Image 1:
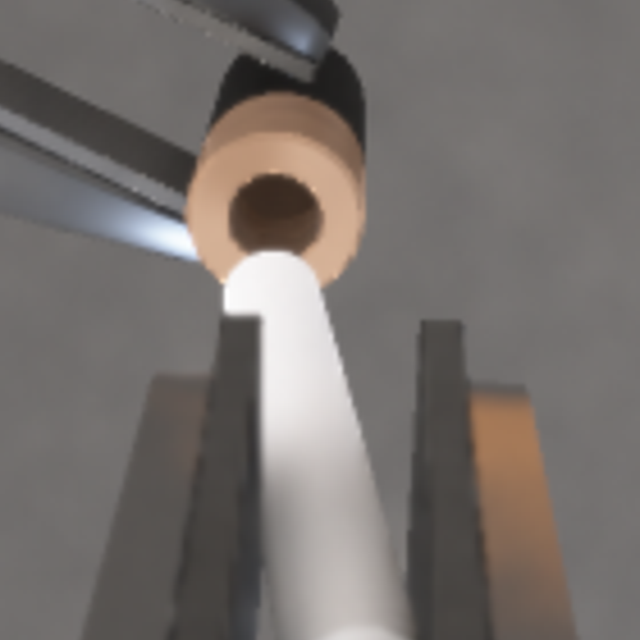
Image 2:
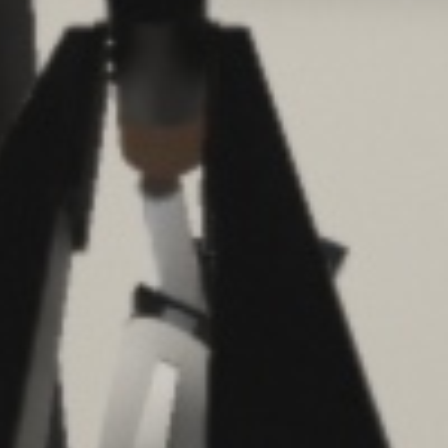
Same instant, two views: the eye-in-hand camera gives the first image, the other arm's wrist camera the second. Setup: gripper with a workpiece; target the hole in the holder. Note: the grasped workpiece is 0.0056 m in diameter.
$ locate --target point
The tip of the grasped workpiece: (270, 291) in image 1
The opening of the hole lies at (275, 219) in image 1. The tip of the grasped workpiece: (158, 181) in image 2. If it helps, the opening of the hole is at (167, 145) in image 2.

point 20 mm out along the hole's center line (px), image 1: (254, 362)
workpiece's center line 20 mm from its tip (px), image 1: (308, 465)
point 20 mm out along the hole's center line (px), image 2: (175, 255)
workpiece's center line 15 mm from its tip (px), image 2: (172, 248)
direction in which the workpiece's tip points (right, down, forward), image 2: [-0.06, -0.69, -0.72]
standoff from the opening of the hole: 7.2 mm
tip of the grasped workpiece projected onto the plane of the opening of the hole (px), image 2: (155, 139)
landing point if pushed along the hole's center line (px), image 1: (277, 244)

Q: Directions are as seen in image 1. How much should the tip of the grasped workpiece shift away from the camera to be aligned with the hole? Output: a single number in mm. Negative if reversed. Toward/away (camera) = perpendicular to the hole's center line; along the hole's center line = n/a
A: -1.7

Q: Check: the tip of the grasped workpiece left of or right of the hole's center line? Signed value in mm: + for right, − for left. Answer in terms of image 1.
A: 0.4

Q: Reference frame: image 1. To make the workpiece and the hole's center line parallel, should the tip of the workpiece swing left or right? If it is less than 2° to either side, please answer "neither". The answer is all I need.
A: right
